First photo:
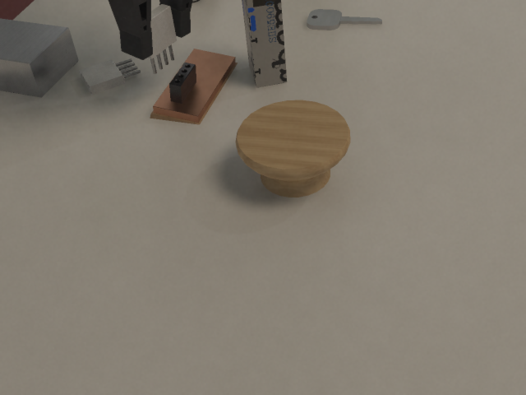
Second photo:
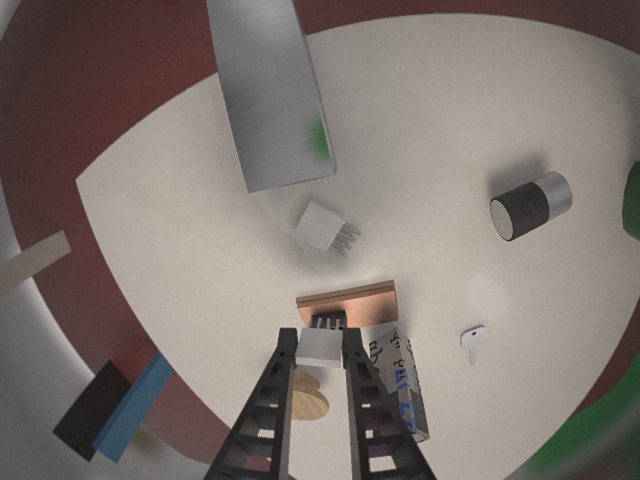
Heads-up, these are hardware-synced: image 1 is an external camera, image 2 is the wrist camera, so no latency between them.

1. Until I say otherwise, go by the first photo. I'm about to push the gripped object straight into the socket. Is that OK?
No. Swing the gripped object's tail end 6° to the right and 3° toward the viewer, pivoting on its leading end. Turn it 16° anticlockwise, as seen from its tail end. Move the gripped object 10.0 mm to the right and 5.9 mm toward the viewer. Then slide it straight in.

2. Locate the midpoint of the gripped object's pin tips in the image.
(164, 66)

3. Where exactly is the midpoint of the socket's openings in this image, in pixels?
(182, 73)

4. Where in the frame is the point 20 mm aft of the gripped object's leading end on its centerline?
(157, 34)

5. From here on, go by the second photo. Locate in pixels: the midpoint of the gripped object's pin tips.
(324, 319)

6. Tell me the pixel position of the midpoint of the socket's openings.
(328, 330)

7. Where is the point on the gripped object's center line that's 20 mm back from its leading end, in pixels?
(320, 344)

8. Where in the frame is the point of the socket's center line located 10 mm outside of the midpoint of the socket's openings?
(327, 343)

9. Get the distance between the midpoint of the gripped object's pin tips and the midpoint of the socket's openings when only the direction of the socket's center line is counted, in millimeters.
1.5 mm

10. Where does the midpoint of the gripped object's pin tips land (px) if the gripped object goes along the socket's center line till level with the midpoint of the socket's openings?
(324, 317)

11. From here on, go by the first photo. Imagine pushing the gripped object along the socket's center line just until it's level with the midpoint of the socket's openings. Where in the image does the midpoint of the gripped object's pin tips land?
(164, 68)

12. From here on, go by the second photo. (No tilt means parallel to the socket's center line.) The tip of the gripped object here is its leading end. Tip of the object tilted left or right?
Right

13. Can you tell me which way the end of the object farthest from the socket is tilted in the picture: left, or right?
Left
